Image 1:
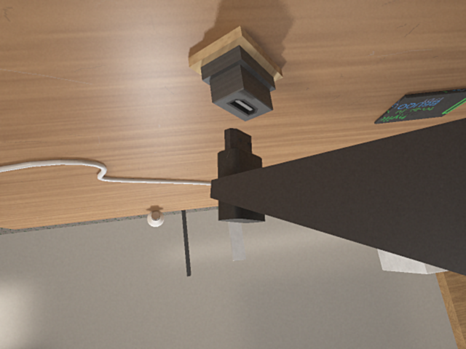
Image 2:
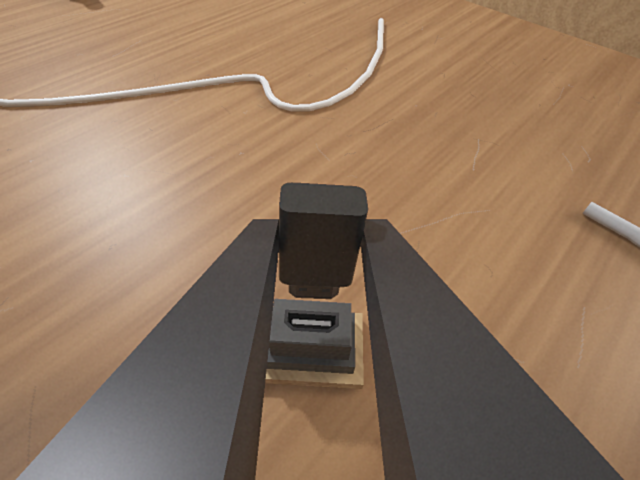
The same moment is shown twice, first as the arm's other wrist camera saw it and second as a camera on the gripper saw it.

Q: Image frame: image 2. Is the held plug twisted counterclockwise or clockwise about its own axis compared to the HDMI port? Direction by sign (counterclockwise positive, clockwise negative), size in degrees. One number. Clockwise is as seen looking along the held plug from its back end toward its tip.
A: 3
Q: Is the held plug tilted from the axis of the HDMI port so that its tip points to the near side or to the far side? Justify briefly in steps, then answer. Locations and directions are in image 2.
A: If it were straight, the held plug would be seen about 31° from end-on
It's seen about 36° from end-on
Its back end leans 36 - 31 = 5° to the far side, so its tip points to the near side
=> near side
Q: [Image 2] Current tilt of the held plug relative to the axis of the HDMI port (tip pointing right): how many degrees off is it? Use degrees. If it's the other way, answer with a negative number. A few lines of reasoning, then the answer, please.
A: Tip at [313, 292]
30 mm back along its center line: [322, 213]
If it were straight, that would be at [315, 222]
The difference has a component of 6.3 px right
At about 4.49 px/mm, that's 6.3 / 4.49 = 1.4 mm
Its back end leans asin(1.4 / 30) = 3° that way, so its tip points left
=> -3
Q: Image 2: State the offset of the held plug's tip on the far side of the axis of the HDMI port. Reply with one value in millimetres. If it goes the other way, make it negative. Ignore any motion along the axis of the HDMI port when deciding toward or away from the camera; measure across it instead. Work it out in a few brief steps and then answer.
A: Image 2: tip at [313, 292], HDMI port at [311, 321]
Image 1: tip at [239, 133], HDMI port at [244, 107]
Let g be the gap along the axis, d the offset away from image 2's camera, and s the offset to the right in image 2
s ≈ 0.3 mm
In image 2 it looks 7.9 mm out along the axis: 0.45 g + 0.89 d = 7.9
In image 1 it looks 9.6 mm out along the axis: 0.88 g + 0.23 d - 0.41 s = 9.6
Solving: g = 10.1 mm, d = 3.8 mm
=> 3.8
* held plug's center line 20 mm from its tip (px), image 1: [241, 182]
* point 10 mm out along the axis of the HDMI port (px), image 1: [248, 130]
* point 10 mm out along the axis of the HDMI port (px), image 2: [311, 304]
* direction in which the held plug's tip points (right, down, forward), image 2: [-0.08, 0.69, 0.72]
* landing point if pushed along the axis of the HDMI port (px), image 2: [312, 309]
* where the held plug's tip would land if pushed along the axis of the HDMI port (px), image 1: [236, 110]
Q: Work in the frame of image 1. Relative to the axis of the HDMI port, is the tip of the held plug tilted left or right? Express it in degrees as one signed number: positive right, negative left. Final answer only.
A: 6
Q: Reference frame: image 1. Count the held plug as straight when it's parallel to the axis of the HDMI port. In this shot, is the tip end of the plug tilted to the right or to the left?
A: It's tilted to the right.
